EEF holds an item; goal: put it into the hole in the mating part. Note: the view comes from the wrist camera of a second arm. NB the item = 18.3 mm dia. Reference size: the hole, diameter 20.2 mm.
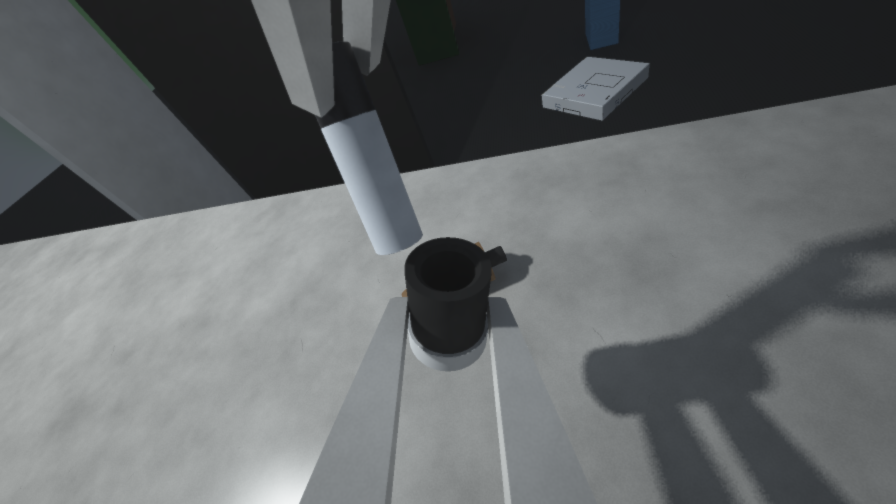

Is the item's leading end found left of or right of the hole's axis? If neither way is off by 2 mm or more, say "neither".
left

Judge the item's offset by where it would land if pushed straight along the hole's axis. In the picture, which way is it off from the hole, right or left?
left

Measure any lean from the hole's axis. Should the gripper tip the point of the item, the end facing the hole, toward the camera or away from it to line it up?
Away from it

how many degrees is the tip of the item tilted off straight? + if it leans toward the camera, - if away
+23°

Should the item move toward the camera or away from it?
toward

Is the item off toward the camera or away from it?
away
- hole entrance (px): (448, 266)
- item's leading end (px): (399, 243)
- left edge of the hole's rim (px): (420, 268)
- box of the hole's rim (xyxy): [420, 247, 475, 287]
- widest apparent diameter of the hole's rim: 56 px
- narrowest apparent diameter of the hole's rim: 41 px
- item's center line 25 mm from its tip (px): (372, 178)
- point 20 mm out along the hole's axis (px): (448, 224)
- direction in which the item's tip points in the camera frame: [0.31, 0.87, 0.37]
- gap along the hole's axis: 5.0 mm
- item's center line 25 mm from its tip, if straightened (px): (392, 186)
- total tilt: 28 degrees
